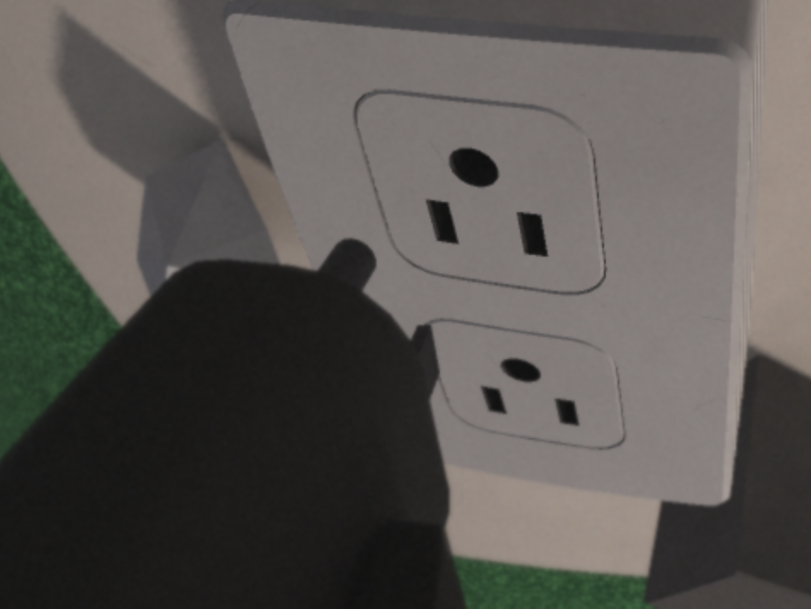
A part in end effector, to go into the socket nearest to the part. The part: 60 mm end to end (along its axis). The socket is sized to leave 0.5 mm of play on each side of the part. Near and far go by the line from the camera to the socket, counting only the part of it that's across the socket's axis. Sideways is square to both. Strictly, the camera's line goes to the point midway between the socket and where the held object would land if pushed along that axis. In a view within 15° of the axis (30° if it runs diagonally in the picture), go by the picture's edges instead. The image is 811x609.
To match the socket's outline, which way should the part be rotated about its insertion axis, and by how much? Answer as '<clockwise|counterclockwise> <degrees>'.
clockwise 2
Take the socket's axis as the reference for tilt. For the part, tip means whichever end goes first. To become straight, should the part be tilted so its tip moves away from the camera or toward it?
It should be tilted so its tip moves toward the camera.
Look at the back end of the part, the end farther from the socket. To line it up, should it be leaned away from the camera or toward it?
Away
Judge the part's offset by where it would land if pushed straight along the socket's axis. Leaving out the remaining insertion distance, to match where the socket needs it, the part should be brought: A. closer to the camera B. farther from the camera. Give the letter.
B
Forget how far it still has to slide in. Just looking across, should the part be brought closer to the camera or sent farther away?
farther away
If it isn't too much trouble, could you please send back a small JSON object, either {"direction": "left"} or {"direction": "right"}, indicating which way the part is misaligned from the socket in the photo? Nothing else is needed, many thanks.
{"direction": "left"}
